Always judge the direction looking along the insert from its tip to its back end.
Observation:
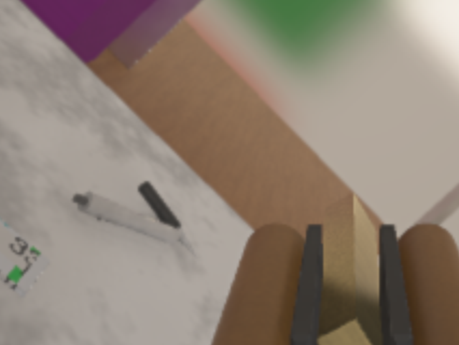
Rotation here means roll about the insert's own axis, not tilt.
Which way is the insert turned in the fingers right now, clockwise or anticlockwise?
Clockwise

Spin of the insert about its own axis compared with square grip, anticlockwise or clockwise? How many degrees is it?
Clockwise, 29°
